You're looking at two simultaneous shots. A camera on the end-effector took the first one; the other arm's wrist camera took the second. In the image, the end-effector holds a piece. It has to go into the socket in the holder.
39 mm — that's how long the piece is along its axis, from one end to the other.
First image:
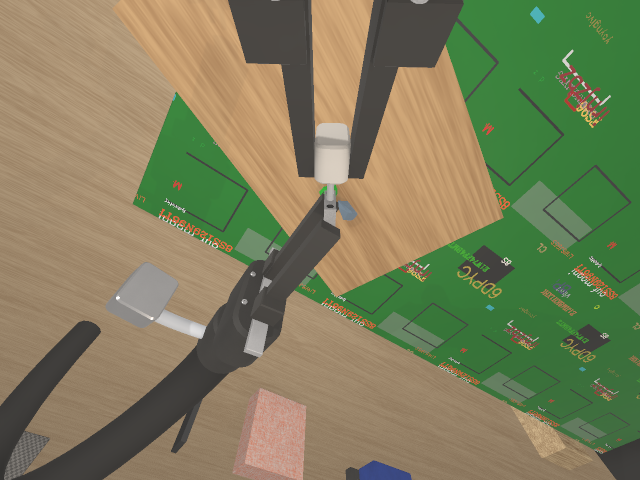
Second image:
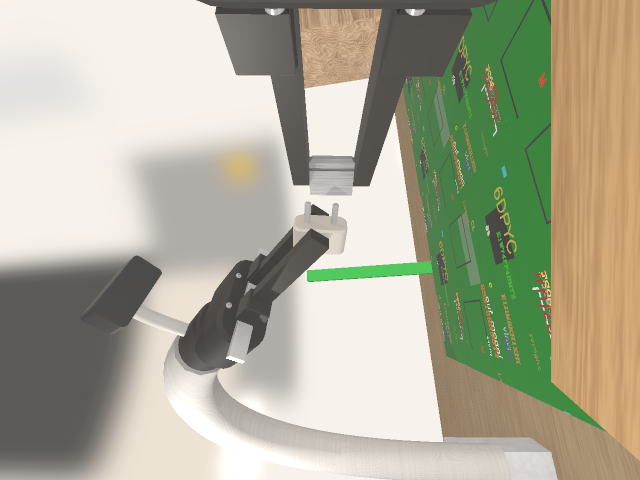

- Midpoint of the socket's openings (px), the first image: (330, 199)
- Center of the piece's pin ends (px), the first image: (330, 192)
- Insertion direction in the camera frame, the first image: [-0.02, 0.79, 0.61]
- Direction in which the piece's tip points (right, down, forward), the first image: [-0.02, 0.75, 0.66]
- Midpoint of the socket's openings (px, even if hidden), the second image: (330, 192)
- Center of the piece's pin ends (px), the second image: (321, 203)
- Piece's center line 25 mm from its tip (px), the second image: (319, 232)
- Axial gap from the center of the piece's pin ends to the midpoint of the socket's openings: 9 mm
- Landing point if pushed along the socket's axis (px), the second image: (322, 192)
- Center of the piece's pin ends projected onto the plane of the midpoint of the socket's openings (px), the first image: (329, 203)
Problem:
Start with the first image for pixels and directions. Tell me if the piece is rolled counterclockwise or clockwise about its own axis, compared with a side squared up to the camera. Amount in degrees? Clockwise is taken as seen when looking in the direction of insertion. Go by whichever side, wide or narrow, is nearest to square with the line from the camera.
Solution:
Counterclockwise, 1°
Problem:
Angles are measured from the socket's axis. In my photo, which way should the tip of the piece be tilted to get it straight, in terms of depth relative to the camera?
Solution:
Toward the camera
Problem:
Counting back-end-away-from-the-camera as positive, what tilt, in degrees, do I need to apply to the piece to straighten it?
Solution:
3 degrees
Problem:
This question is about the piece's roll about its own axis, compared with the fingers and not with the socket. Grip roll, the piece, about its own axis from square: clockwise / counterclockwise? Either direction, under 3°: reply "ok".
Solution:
ok
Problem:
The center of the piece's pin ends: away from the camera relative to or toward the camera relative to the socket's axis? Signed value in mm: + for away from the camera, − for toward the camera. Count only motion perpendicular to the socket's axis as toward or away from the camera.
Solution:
-6
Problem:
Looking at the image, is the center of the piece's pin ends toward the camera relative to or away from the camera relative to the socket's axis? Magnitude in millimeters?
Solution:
Toward, 6 mm
